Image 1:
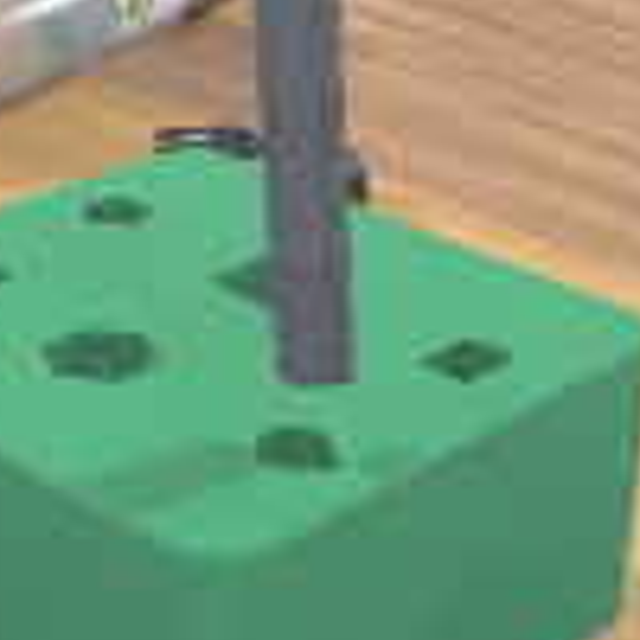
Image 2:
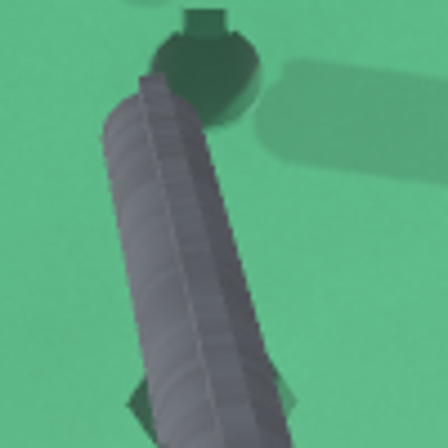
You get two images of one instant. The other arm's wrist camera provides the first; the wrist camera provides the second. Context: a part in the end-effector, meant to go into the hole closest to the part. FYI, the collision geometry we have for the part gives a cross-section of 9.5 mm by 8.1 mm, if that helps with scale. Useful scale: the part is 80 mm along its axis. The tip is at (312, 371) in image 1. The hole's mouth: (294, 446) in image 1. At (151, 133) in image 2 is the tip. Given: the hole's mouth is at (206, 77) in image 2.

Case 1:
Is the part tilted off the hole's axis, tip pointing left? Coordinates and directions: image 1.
no
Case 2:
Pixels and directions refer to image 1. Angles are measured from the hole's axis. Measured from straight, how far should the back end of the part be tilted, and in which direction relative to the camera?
5°, away from the camera
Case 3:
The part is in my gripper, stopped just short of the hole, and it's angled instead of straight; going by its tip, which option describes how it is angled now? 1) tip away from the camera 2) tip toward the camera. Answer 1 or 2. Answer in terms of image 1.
1
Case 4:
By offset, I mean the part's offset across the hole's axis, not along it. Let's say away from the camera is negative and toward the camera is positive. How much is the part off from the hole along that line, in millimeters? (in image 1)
-4.5 mm
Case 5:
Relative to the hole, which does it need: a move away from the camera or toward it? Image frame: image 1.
toward
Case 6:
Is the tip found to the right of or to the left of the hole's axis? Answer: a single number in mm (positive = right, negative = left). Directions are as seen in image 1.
1.6
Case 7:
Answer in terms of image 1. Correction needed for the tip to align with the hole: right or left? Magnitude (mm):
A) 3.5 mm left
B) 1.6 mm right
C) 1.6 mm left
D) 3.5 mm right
C
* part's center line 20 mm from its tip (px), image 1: (304, 207)
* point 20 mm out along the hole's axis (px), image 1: (301, 278)
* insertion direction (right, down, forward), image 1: [-0.07, 0.89, 0.45]
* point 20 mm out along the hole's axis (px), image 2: (206, 186)
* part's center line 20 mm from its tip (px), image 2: (180, 253)
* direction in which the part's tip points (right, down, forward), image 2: [-0.13, -0.29, 0.95]
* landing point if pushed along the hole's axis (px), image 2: (153, 97)
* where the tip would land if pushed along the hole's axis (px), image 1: (310, 427)
